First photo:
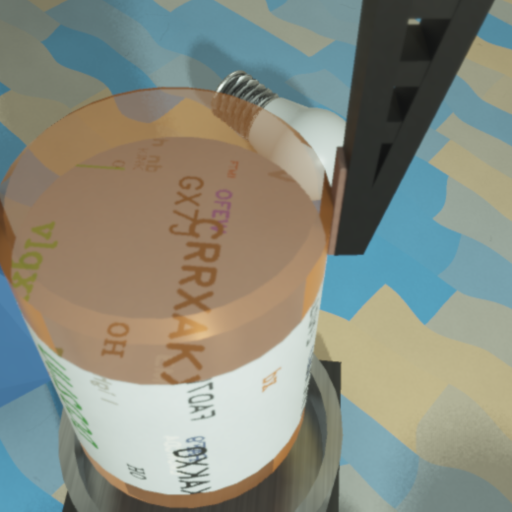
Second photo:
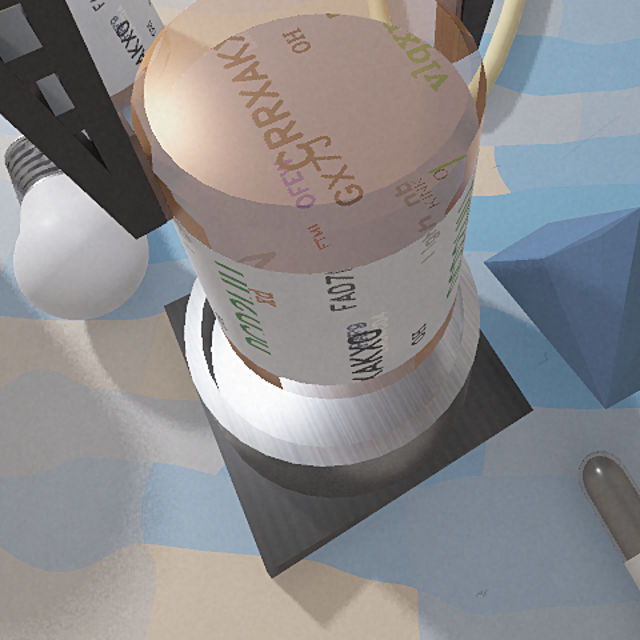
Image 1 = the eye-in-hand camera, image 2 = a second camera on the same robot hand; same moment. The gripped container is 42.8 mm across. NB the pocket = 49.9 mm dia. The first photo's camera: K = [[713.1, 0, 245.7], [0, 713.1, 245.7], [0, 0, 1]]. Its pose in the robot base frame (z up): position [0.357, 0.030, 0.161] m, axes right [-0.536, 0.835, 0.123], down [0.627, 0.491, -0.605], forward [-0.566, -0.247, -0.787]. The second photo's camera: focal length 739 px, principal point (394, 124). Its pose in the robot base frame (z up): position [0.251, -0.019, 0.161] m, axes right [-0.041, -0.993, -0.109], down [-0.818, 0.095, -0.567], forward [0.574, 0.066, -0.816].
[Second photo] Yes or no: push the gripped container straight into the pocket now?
Yes. It's lined up and straight, so push it straight in.
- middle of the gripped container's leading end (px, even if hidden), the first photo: (190, 396)
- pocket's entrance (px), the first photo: (201, 422)
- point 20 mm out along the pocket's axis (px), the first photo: (195, 373)
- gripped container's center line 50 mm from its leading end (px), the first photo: (167, 223)
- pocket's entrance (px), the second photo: (333, 309)
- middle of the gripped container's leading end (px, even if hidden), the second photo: (337, 282)
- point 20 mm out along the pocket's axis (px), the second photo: (325, 259)
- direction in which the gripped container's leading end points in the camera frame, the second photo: [0.00, 0.62, 0.79]
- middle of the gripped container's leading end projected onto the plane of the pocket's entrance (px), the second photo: (340, 307)
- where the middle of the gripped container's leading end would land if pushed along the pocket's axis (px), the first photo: (193, 419)
